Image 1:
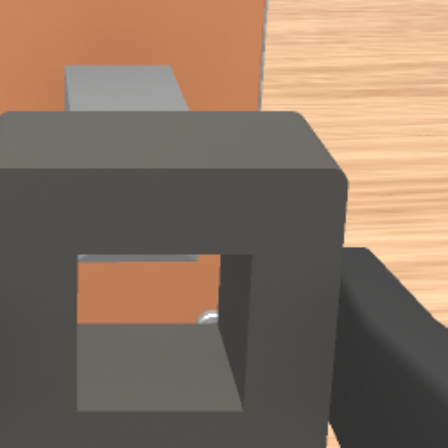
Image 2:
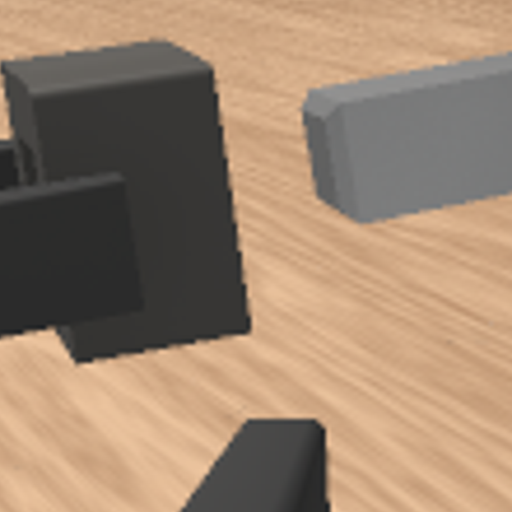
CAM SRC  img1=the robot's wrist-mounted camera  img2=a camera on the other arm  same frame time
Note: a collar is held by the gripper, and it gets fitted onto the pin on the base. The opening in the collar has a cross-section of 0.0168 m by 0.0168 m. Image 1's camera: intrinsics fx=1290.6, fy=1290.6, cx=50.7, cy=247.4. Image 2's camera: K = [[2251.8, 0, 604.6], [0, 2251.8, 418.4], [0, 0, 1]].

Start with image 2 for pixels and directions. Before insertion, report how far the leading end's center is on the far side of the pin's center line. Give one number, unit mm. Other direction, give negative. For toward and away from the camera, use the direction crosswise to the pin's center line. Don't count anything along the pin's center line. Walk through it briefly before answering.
Image 2: leading end at (207, 181), pin at (319, 159)
Image 1: leading end at (147, 255), pin at (138, 209)
Let g be the gap along the axis, d the offset away from image 2's camera, and s the offset downward in image 2
s ≈ 0.0 mm
In image 2 it looks 14.8 mm out along the axis: 0.97 g + 0.23 d = 14.8
In image 1 it looks -0.3 mm across the axis (right is positive): -1.0 d - 0.06 s = -0.3
Solving: g = 15.2 mm, d = 0.3 mm
Final answer: 0.3
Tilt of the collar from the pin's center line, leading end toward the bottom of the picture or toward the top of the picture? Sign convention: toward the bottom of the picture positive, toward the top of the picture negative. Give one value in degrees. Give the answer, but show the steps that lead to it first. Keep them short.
Leading end at (207, 181)
10 mm back along its center line: (130, 193)
If it were straight, that would be at (131, 196)
The difference has a component of 2.8 px toward the top of the picture
At about 7.87 px/mm, that's 2.8 / 7.87 = 0.4 mm
Its tail end leans asin(0.4 / 10) = 2° that way, so its leading end points toward the bottom of the picture
Final answer: 2
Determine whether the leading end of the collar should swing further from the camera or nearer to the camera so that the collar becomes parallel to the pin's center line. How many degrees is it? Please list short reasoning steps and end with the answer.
If it were straight, the collar would be seen about 80° from end-on
It's seen about 81° from end-on
Its tail end leans 81 - 80 = 1° further from the camera, so its leading end points nearer to the camera
Final answer: Further, 1 degree
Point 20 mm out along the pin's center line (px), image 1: (153, 272)
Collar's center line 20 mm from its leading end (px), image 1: (160, 326)
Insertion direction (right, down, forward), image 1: [-0.02, -0.38, 0.93]
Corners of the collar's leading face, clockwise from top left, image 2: (164, 37), (213, 62), (253, 335), (202, 283)
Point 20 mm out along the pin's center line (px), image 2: (170, 188)
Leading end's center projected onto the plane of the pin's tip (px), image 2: (319, 159)
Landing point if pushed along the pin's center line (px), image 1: (136, 209)
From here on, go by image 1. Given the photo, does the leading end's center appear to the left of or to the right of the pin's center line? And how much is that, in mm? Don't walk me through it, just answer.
Left, 0.3 mm
